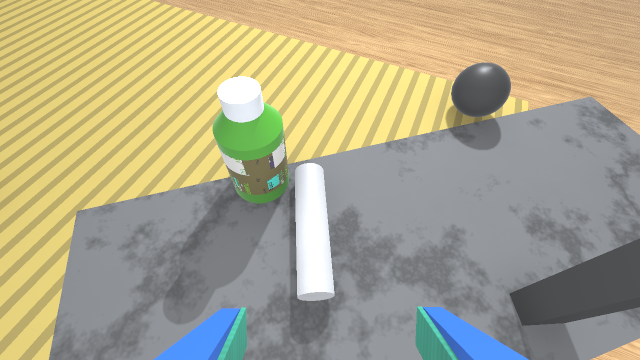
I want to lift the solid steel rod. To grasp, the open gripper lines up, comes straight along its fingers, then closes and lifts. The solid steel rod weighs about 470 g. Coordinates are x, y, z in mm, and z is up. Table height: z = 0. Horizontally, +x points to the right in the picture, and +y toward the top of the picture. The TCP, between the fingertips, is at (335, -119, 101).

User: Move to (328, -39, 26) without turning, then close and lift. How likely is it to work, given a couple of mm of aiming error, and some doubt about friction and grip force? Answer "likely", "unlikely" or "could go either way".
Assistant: unlikely

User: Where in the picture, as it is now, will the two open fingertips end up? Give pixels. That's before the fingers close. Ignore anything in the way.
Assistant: (270, 223) and (357, 223)

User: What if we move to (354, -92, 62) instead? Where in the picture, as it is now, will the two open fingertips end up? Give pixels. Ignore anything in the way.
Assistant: (300, 281) and (418, 281)

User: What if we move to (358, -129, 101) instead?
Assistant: (302, 355) and (478, 353)

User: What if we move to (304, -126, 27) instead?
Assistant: (215, 357) and (328, 355)

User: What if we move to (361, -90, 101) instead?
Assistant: (313, 254) and (459, 254)

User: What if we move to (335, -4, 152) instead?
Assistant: (261, 41) and (401, 43)

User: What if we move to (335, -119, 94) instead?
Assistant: (249, 329) and (410, 327)

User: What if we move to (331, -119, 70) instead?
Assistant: (250, 336) and (388, 334)
